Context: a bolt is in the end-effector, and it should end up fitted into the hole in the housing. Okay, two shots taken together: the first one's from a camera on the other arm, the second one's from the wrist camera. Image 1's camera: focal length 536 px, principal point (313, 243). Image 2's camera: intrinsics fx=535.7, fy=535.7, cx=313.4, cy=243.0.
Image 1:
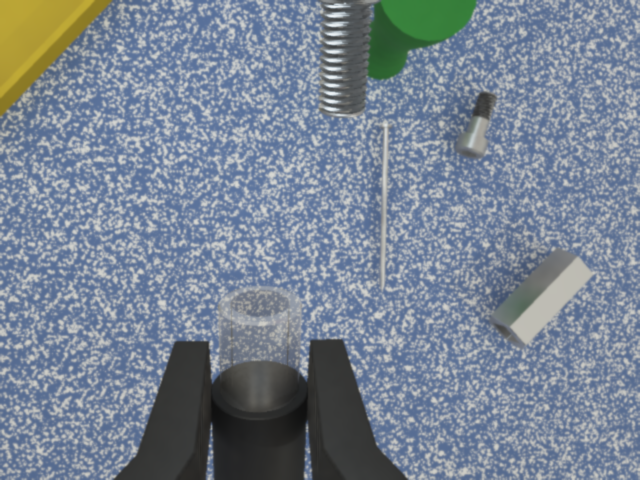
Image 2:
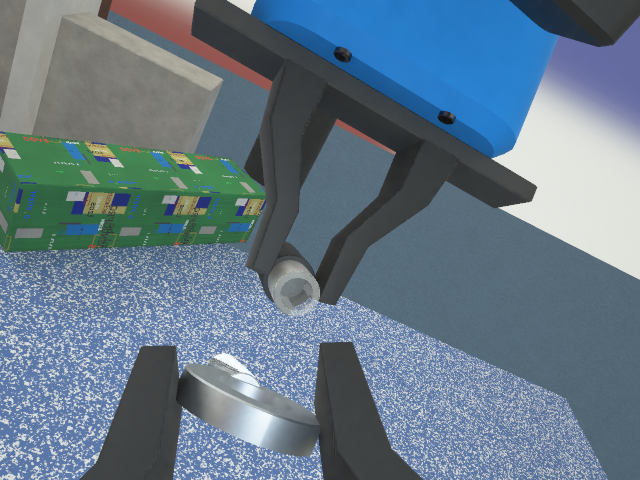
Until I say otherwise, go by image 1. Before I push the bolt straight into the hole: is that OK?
No. Tilt the bolt's tail end 13° further from the camera, pivoting on its tip. Move the bolt 11.8 mm to the left and 18.3 mm nearer to the camera. Then push it straight in.
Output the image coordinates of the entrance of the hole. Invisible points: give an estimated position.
(260, 302)
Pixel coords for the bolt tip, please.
(341, 110)
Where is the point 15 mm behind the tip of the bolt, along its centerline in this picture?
(346, 13)
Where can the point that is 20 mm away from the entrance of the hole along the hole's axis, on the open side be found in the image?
(260, 172)
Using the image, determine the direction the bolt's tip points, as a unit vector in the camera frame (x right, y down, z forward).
[-0.02, 0.83, 0.56]
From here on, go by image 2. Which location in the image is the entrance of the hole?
(297, 294)
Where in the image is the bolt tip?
(222, 371)
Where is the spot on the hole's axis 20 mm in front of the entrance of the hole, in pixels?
(310, 316)
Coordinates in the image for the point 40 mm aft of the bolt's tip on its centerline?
(265, 429)
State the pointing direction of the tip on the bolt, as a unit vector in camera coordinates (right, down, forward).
[-0.31, 0.03, 0.95]
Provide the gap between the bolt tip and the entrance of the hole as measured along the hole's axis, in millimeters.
26.6 mm
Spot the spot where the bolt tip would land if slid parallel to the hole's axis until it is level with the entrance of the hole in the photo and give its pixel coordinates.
(221, 331)
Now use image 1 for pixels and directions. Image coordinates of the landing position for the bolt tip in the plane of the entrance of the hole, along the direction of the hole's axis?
(333, 258)
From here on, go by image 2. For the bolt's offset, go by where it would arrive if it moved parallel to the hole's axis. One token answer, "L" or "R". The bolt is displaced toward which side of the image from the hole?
L
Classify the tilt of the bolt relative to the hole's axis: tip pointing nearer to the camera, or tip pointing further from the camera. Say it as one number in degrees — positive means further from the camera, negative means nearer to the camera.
8
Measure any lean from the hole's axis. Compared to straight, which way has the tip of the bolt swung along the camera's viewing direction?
Away from the camera
